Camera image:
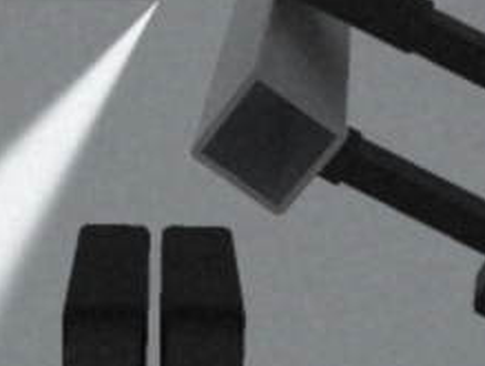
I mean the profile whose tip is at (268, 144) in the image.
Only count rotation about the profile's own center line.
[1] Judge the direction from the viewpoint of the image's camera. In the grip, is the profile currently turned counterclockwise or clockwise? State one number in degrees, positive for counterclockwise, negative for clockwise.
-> -12
